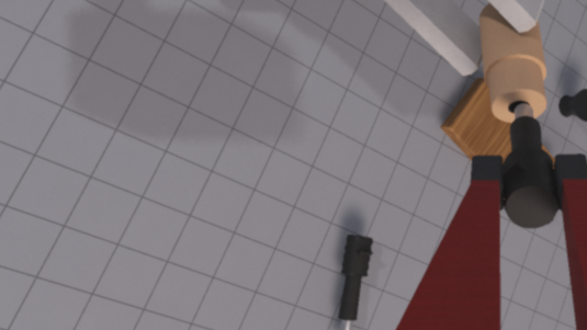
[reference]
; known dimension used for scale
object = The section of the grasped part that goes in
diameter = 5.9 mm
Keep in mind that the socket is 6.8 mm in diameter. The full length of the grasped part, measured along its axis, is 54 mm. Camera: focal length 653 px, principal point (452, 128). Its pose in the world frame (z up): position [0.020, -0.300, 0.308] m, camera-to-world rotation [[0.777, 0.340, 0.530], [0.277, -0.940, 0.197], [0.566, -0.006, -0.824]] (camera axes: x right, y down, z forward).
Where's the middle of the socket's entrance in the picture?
(519, 107)

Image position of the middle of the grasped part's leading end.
(523, 111)

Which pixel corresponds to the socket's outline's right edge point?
(529, 106)

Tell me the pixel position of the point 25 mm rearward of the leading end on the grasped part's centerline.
(526, 150)

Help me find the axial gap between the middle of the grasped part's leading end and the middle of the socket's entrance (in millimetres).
3.0

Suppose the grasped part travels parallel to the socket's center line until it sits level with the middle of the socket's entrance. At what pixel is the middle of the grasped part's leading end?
(522, 104)

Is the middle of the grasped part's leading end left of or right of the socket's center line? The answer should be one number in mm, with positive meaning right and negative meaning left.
1.3

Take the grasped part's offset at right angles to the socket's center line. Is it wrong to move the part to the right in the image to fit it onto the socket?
Yes

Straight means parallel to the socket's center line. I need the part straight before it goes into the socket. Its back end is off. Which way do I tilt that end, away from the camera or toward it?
Away from the camera.

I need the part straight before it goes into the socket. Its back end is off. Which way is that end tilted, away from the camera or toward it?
Toward the camera.

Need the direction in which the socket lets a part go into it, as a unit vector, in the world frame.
[0.00, 0.87, -0.49]

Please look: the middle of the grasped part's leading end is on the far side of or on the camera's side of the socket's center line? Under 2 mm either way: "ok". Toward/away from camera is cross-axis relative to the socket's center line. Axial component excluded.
ok

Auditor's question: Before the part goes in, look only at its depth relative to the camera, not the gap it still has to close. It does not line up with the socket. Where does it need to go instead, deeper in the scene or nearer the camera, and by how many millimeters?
Deeper in the scene, 1.6 mm

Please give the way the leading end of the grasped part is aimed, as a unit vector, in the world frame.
[0.36, 0.63, -0.69]

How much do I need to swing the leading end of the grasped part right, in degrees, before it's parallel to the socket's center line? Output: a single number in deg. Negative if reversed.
-1
